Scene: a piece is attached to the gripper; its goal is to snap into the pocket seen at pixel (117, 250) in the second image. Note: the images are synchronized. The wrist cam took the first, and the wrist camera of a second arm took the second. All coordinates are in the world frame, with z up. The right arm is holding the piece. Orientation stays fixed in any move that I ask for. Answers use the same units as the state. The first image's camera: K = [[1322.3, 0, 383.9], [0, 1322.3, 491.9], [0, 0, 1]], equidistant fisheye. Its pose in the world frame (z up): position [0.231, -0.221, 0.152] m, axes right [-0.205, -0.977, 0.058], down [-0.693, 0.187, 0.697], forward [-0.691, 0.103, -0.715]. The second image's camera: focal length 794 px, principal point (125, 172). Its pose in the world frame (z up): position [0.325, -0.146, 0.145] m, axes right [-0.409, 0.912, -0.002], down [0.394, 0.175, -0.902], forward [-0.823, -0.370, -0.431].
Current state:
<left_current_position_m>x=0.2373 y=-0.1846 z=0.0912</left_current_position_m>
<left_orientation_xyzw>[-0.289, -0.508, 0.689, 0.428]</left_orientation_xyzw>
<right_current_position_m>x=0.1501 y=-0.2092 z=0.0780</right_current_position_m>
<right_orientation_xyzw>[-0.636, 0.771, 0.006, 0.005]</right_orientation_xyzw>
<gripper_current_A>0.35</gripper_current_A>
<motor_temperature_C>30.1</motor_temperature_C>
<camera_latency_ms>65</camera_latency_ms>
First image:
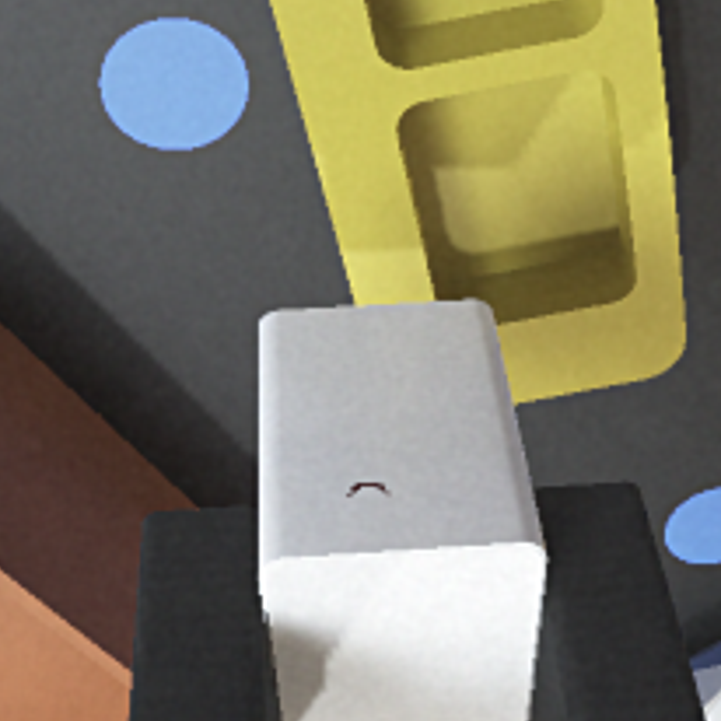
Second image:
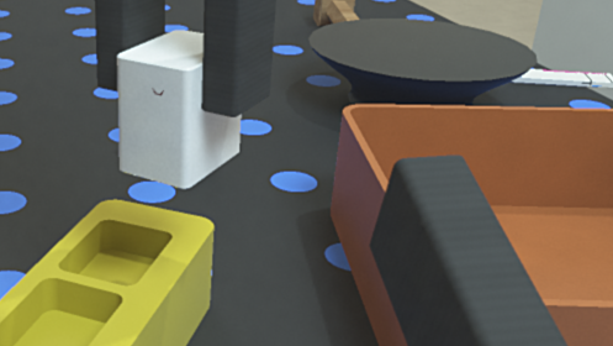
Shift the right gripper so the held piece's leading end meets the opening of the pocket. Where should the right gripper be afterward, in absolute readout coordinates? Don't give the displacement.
x=0.1502 y=-0.2273 z=0.0469

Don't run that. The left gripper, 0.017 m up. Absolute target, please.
x=0.2373 y=-0.1846 z=0.1082
